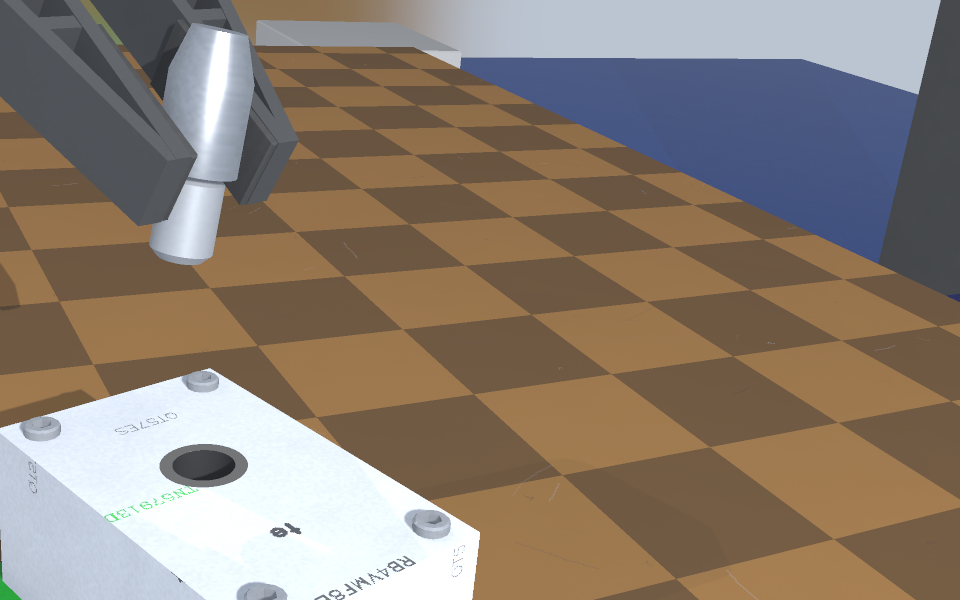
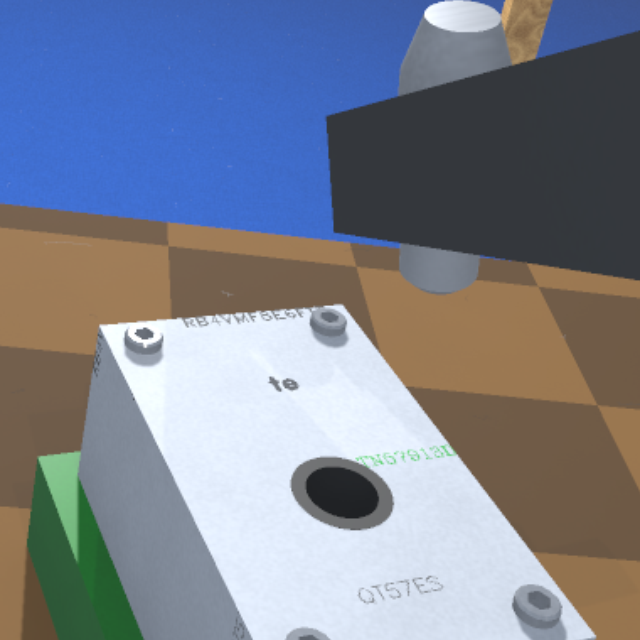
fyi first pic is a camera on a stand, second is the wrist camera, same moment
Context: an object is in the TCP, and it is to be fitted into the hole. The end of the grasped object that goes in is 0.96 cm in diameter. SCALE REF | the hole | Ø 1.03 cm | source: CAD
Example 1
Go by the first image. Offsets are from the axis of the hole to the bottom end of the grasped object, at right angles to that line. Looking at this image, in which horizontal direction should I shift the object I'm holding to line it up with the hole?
To the right.

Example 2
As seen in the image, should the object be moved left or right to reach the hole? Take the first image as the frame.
Right

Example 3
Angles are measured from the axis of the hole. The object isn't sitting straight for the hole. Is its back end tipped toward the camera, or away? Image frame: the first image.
Away

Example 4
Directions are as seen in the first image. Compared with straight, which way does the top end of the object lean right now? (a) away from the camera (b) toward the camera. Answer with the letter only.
a

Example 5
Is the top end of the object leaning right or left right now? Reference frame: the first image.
Right

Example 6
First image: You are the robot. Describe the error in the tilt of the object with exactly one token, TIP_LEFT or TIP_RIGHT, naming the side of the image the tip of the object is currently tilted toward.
TIP_LEFT

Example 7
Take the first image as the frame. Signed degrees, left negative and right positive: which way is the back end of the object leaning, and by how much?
+9°
